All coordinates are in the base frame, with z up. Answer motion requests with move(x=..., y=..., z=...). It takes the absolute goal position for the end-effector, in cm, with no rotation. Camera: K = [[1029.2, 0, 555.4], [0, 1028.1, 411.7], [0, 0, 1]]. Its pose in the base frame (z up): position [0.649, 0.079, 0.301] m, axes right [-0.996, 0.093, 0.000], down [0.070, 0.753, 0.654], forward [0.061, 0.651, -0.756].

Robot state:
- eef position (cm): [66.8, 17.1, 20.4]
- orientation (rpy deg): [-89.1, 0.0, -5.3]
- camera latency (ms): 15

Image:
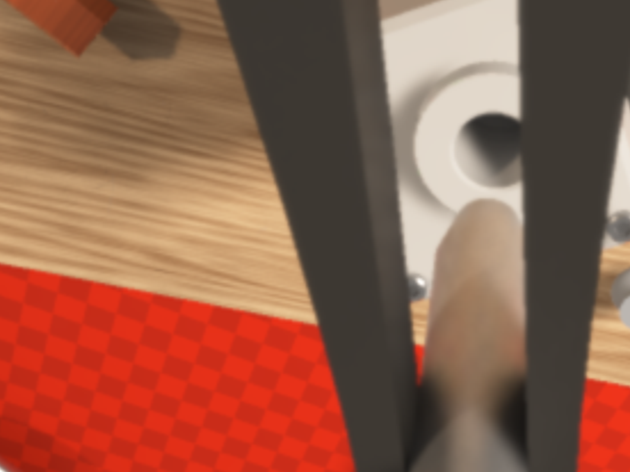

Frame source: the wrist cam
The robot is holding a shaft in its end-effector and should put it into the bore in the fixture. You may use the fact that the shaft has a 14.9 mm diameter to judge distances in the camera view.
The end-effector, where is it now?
[66.8, 17.1, 20.4]
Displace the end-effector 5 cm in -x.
move(x=61.8, y=17.1, z=20.4)
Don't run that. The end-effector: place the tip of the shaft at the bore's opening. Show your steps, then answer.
Now at [66.8, 17.1, 20.4]
Move by [0.2, 0.7, -3.6]
x: 66.8 + 0.2 = 67.0
y: 17.1 + 0.7 = 17.8
z: 20.4 - 3.6 = 16.8
So: move(x=67.0, y=17.8, z=16.8)
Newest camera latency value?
15 ms
